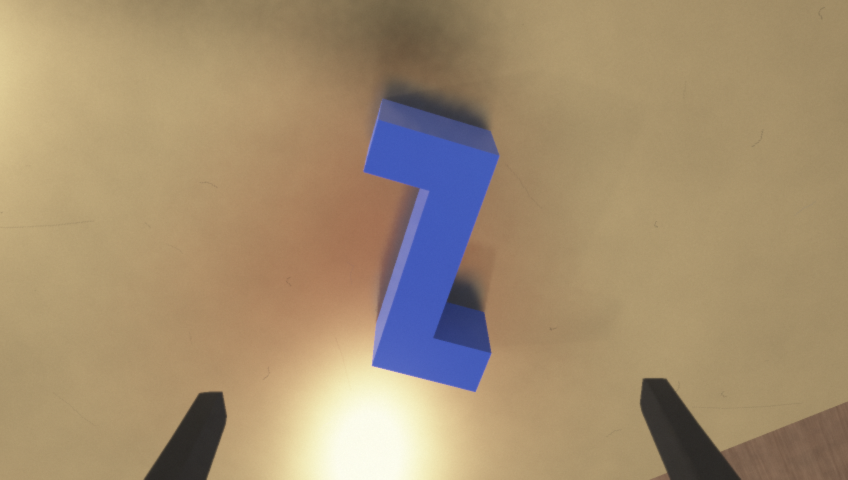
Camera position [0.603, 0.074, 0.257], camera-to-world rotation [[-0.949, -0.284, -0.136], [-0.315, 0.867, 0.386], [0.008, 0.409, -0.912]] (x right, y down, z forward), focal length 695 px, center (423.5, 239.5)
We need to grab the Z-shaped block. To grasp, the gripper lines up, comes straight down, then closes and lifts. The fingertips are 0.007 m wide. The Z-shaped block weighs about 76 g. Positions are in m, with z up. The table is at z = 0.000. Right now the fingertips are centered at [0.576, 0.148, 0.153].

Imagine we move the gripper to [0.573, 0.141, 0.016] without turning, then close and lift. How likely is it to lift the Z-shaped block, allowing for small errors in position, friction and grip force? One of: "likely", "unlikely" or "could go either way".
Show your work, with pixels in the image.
Open fingertips: [335, 153] and [547, 146]
Their height above the table: 0.016 m
Way in: clear.
The fingers overlap it by 0.015 m from their tips.
Width at the pads: 0.046 m
Once gripped, the pads press on it head-on.
Weight: about 76 g
Center of mass: [430, 249], 0.040 m horizontally from the middle of where it's gripped
The pads can hold that.
Answer: likely

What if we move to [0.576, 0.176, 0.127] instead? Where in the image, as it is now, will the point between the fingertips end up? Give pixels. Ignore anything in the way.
[391, 422]

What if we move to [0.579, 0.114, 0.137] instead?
[476, 198]
